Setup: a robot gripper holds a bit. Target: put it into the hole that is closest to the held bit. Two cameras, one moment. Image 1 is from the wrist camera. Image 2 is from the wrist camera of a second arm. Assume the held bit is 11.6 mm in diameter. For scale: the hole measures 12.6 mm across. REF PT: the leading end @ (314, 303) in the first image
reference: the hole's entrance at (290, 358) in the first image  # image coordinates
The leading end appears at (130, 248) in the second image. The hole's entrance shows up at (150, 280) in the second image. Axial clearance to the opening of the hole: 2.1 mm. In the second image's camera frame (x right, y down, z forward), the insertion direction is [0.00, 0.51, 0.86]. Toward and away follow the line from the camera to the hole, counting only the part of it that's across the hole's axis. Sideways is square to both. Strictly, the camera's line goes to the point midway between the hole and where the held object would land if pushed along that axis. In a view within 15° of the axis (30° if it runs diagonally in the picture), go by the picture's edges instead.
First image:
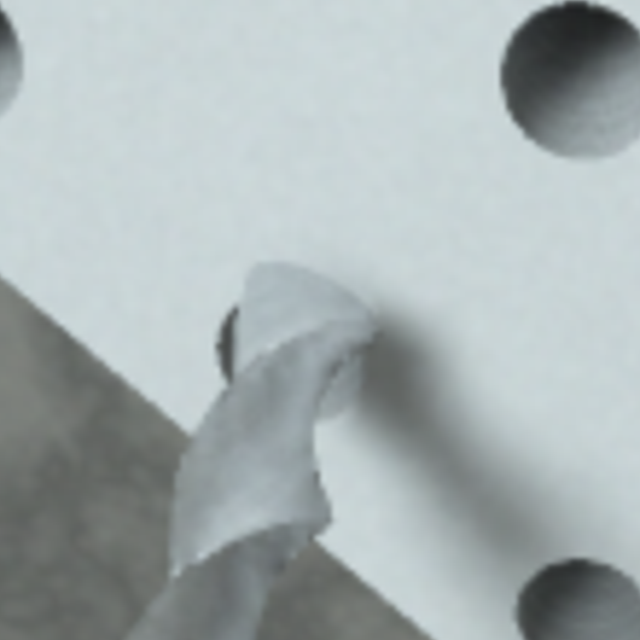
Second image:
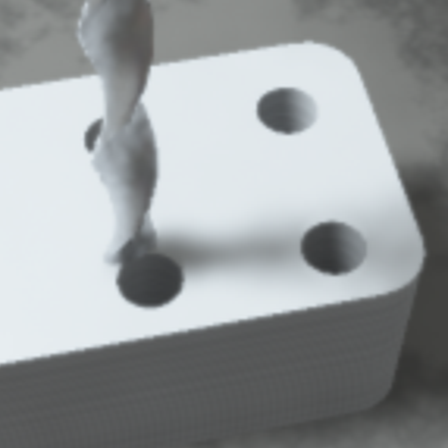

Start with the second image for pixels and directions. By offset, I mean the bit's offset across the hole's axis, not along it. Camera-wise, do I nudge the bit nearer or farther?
nearer
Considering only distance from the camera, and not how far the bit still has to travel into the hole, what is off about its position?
It is too far from the camera
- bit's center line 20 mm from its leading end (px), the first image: (278, 423)
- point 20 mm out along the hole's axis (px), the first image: (253, 479)
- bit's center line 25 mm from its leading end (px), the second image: (124, 159)
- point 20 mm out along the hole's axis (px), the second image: (146, 212)
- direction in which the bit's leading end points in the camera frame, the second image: [0.00, 0.51, 0.86]
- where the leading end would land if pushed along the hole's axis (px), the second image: (130, 255)
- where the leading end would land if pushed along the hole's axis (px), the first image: (318, 291)
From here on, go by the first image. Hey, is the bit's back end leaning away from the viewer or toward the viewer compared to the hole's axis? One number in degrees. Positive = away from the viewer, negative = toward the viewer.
0.0
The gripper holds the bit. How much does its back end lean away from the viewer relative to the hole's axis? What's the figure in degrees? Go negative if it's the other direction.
0.0
